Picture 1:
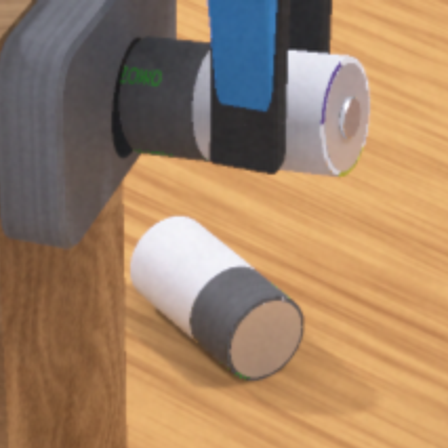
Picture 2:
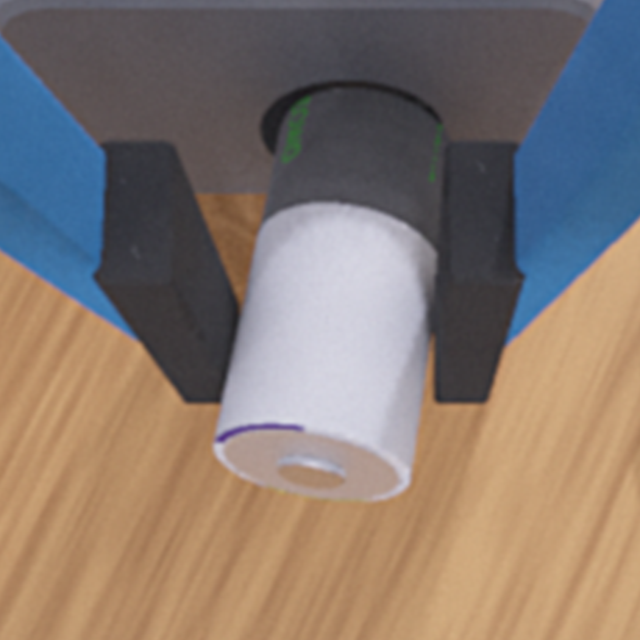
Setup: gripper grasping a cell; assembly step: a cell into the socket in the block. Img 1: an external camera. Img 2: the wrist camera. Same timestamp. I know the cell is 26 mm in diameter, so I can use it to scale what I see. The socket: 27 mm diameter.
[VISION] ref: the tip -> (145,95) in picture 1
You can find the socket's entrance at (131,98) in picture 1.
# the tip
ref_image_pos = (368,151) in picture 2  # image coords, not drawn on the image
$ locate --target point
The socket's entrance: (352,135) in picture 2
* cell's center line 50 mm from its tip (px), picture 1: (347,117)
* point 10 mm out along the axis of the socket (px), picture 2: (352,199)
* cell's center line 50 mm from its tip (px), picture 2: (311,468)
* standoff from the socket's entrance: 3 mm
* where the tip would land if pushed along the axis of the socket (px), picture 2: (368,135)
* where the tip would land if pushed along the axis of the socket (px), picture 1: (134,93)
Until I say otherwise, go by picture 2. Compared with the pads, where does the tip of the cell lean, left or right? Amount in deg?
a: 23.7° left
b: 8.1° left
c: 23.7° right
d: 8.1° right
d
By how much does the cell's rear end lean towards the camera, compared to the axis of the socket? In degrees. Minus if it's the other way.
+8.1
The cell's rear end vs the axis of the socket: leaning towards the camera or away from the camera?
towards
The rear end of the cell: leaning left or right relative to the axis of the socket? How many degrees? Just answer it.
left, 8.4°
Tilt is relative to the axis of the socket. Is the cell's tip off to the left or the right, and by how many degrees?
The right, 8.4°
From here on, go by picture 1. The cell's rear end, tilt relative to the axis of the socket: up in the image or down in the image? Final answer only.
up
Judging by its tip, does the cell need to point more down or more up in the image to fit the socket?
up
